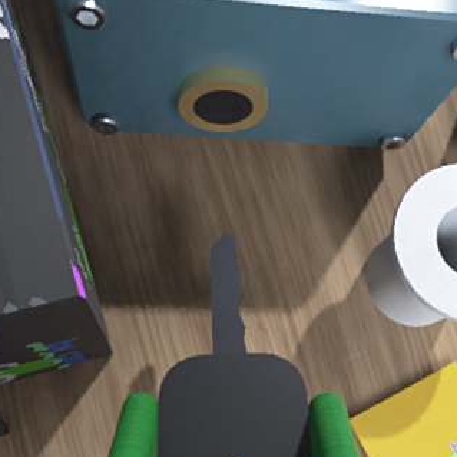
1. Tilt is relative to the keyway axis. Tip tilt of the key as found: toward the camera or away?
As found, the tip is tilted 10.7° away from the camera.

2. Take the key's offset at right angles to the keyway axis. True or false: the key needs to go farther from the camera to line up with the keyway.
True

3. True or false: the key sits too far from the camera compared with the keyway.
False

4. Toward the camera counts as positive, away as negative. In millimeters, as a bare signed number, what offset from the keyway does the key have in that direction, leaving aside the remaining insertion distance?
4

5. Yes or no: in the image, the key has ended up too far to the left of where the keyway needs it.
No

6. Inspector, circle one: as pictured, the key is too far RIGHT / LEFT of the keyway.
Right

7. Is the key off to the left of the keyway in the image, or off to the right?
It's off to the right.

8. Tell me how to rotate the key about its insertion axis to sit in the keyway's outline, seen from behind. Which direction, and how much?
Clockwise, 7.4 degrees

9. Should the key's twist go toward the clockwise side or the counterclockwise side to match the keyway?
clockwise

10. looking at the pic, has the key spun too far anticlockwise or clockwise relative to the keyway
anticlockwise
